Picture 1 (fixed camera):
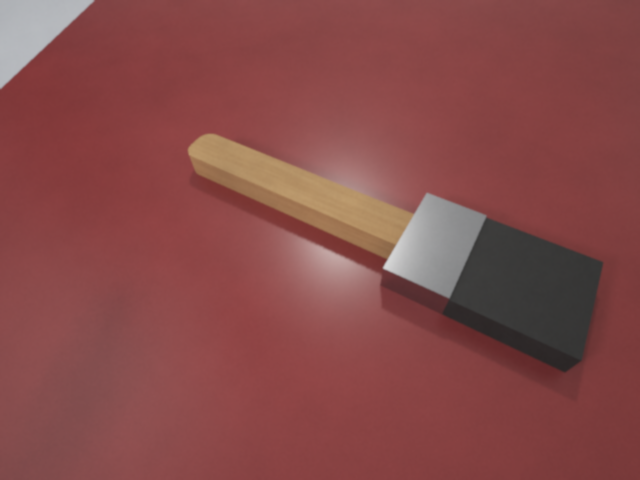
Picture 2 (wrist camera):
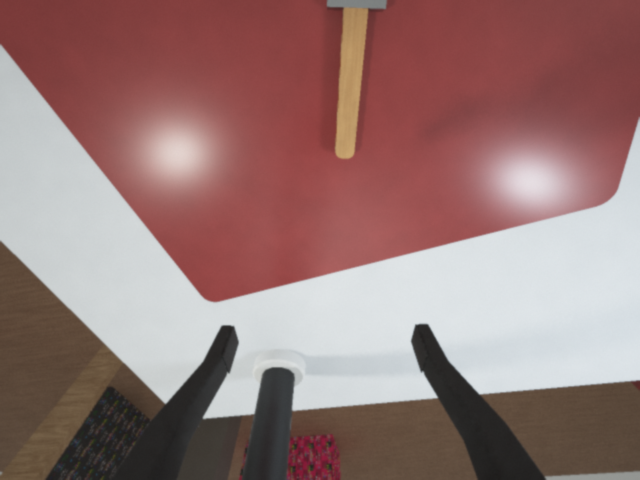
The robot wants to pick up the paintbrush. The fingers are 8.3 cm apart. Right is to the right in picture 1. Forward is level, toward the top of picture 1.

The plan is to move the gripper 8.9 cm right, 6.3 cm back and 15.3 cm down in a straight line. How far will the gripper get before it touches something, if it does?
All the way
